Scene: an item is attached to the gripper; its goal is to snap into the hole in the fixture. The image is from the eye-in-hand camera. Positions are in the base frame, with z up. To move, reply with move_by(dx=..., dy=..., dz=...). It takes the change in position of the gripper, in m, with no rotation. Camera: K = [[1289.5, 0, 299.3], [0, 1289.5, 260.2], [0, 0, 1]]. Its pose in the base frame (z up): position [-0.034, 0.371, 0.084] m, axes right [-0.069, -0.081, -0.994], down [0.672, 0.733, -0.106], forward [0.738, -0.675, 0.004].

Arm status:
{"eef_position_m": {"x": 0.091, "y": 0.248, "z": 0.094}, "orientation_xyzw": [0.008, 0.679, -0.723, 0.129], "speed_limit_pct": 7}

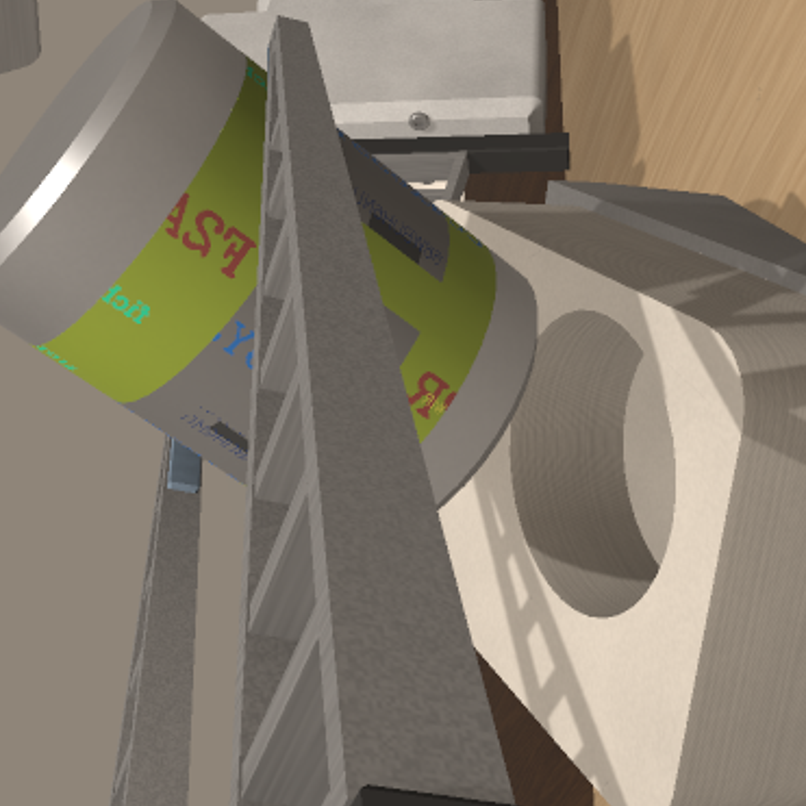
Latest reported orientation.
[0.008, 0.679, -0.723, 0.129]
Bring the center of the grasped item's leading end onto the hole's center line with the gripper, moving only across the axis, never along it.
move_by(dx=0.012, dy=0.002, dz=0.002)
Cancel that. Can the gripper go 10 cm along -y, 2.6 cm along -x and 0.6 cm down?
move_by(dx=-0.026, dy=-0.100, dz=-0.006)
